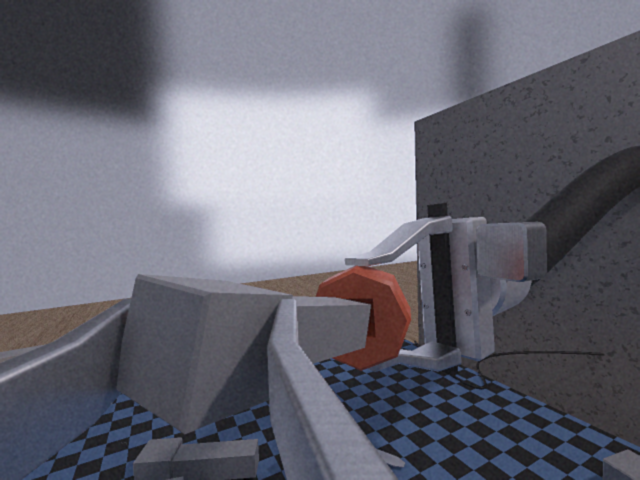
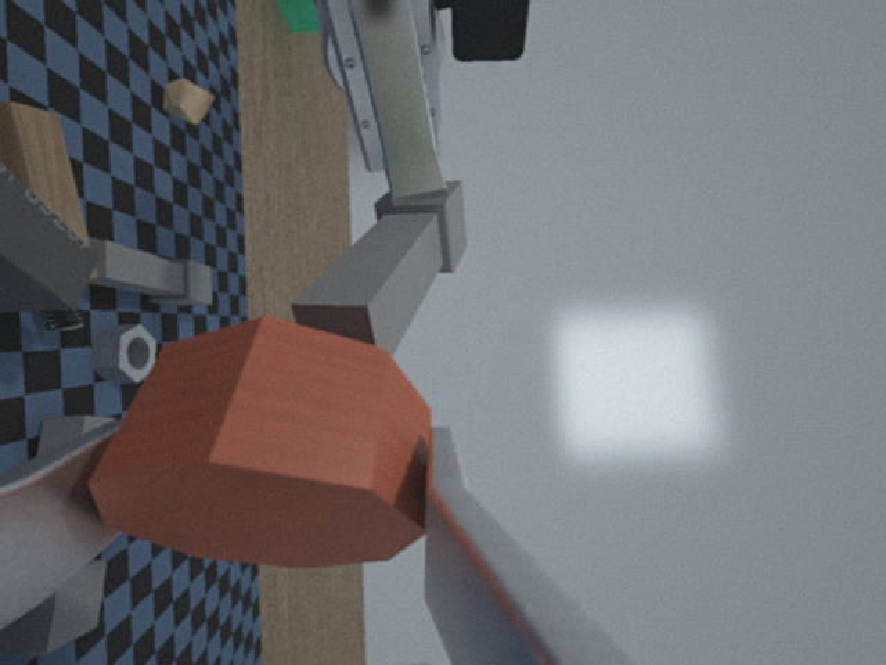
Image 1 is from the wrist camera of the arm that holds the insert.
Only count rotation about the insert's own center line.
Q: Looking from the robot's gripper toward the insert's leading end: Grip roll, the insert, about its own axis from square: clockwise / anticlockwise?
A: Clockwise
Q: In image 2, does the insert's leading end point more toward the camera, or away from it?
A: Toward
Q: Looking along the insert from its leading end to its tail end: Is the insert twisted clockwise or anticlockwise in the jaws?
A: Anticlockwise
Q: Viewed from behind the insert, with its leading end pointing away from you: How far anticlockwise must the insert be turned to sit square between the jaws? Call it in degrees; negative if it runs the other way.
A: +10
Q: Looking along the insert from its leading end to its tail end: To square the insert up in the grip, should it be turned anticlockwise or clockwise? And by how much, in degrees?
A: Clockwise, 10 degrees
